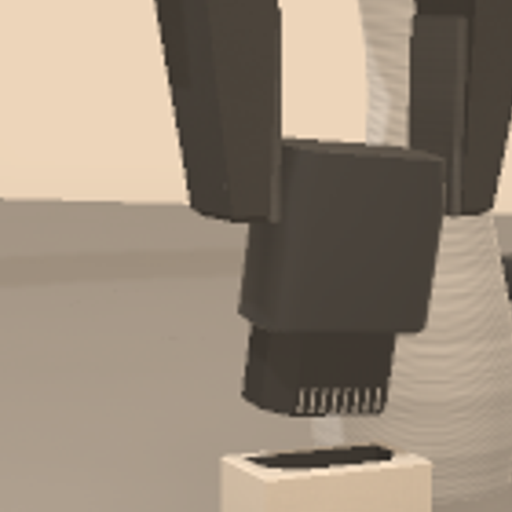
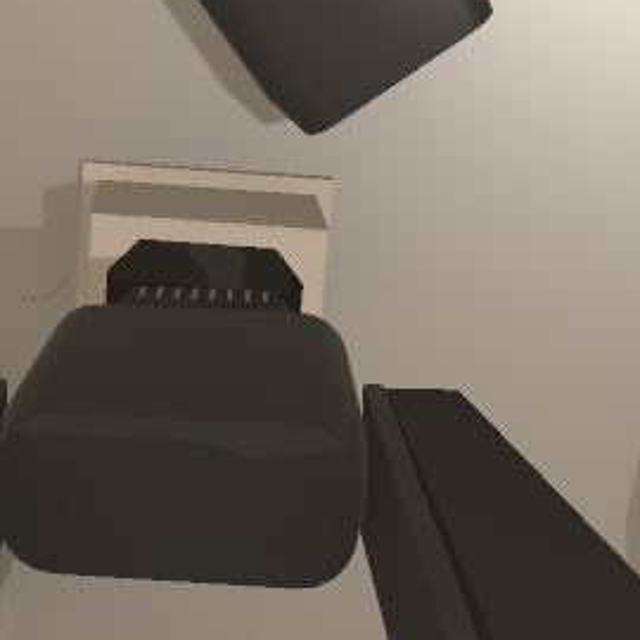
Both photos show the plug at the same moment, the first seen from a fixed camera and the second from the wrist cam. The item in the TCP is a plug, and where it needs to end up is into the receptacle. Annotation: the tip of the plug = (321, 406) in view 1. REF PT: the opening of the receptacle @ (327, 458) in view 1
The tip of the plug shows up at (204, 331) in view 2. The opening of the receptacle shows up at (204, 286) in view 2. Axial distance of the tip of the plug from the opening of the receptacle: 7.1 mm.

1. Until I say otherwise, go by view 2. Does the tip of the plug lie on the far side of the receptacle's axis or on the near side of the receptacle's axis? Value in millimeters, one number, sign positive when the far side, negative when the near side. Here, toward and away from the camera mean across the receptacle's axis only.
2.0

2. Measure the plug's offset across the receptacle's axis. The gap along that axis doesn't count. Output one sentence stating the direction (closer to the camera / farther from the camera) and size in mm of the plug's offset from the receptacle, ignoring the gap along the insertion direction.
The plug is 2.0 mm farther from the camera.

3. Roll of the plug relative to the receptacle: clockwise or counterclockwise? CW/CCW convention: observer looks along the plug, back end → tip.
counterclockwise

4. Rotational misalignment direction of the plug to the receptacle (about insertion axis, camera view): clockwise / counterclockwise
counterclockwise

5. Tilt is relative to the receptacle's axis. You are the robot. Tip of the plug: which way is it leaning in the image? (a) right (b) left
a

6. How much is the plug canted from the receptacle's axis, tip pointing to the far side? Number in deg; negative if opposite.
7

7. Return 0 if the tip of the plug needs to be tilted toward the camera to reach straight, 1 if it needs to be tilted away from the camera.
0

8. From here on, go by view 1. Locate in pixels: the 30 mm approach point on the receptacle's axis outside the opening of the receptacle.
(330, 247)

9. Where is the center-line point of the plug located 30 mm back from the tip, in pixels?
(350, 198)

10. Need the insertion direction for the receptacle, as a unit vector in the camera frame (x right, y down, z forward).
[-0.03, 0.98, 0.22]

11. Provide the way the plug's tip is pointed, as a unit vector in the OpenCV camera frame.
[-0.15, 0.95, 0.27]

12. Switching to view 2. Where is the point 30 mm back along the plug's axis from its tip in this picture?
(182, 457)

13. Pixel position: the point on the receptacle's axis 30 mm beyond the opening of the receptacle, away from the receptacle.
(209, 428)

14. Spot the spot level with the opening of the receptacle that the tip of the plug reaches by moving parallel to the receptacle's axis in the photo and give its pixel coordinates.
(203, 304)

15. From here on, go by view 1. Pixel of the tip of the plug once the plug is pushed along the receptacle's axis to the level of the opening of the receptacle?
(320, 455)

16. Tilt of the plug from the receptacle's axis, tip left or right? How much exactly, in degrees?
left, 7 degrees
